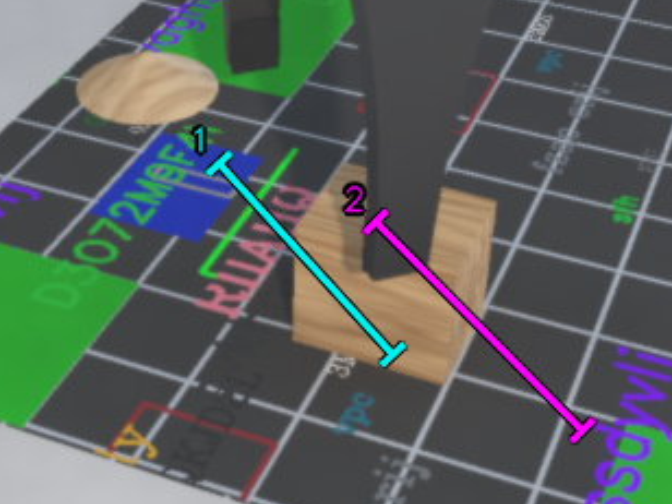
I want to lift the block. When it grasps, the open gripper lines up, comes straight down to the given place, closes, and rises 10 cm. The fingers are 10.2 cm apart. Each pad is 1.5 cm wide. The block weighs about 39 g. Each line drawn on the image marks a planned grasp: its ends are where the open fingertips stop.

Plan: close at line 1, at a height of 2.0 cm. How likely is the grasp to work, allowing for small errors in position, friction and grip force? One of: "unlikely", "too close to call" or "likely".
unlikely
